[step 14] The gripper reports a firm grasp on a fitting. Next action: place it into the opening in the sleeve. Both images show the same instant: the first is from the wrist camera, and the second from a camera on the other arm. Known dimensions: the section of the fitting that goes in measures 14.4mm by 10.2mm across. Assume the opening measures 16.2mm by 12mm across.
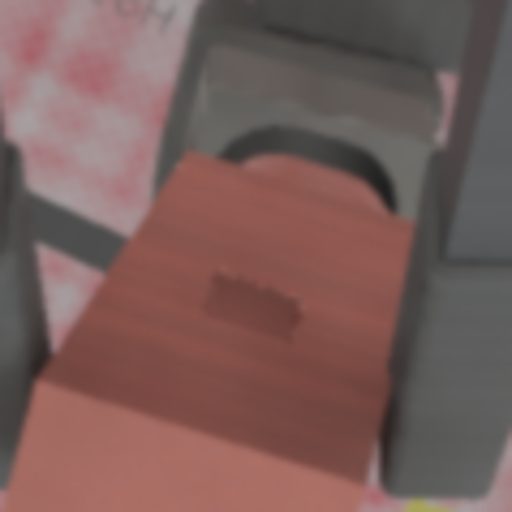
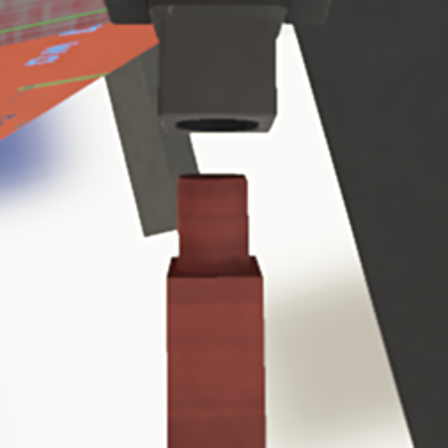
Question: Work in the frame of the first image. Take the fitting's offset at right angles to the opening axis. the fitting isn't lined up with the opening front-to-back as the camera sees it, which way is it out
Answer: forward, toward the camera

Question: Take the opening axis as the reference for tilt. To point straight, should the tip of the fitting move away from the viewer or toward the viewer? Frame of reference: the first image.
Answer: toward

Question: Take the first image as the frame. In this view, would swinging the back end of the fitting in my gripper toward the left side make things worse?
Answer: Yes

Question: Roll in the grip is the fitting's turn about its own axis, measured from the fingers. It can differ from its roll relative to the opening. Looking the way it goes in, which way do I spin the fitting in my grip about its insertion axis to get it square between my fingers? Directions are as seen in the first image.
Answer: Counterclockwise

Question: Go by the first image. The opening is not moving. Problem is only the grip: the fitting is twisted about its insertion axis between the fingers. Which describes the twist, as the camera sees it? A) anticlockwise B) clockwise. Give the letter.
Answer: B

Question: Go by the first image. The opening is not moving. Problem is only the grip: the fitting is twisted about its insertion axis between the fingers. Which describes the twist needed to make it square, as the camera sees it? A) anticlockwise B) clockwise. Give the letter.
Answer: A
